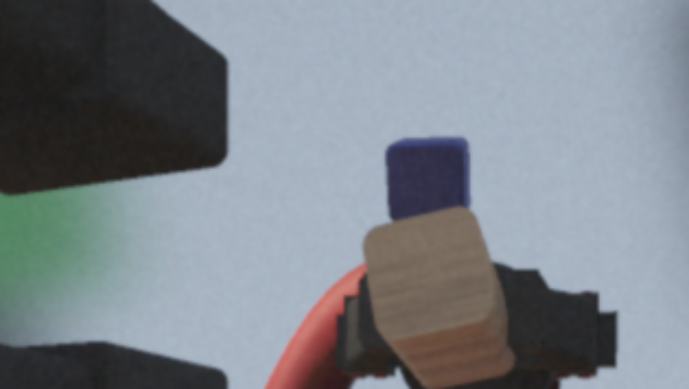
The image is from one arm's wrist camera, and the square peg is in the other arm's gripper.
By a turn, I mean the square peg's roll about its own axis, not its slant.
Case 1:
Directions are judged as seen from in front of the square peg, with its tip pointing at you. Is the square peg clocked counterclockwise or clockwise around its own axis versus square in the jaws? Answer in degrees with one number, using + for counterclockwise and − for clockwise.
12
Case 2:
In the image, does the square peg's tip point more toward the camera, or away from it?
Toward
